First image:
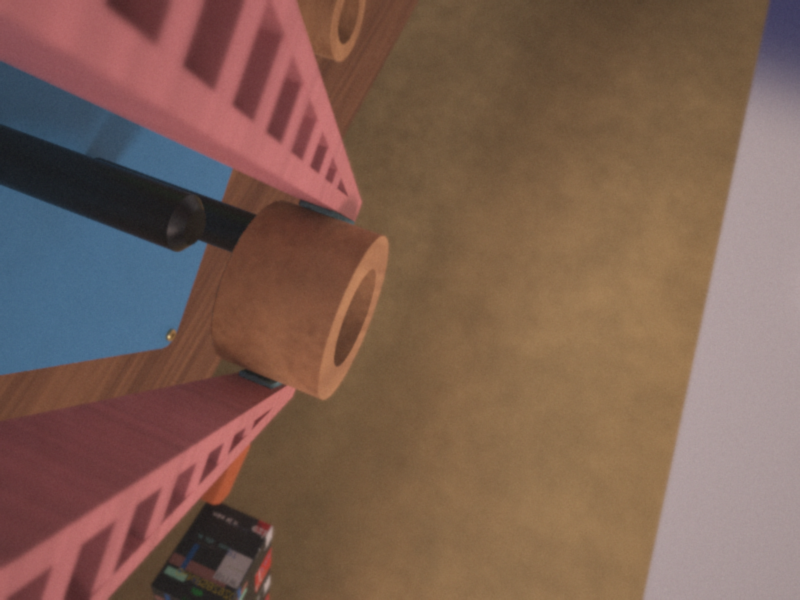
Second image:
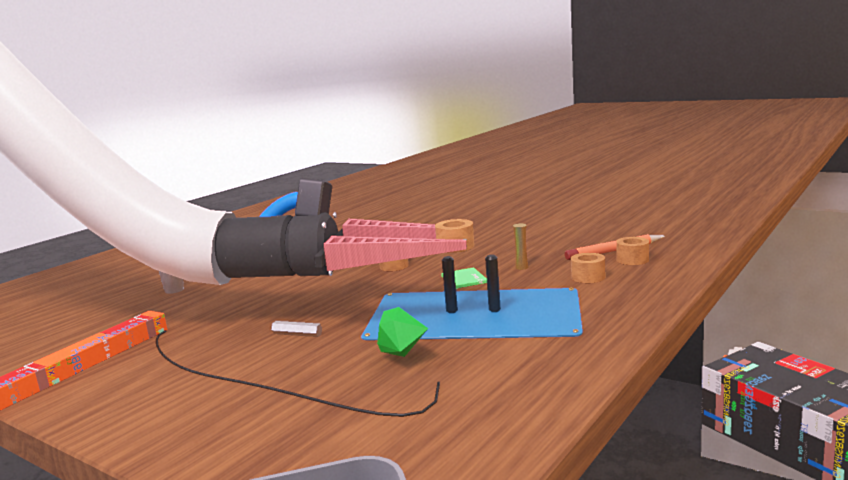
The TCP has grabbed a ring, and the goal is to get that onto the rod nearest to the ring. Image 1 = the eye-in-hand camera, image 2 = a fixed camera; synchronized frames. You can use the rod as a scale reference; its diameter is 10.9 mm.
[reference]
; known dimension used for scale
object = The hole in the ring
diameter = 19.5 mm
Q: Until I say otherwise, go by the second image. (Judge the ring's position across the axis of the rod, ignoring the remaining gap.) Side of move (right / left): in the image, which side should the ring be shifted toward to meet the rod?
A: Left
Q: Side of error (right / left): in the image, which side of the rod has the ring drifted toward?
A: Right
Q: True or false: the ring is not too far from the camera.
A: True
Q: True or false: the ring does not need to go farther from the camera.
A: False
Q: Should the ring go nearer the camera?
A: No
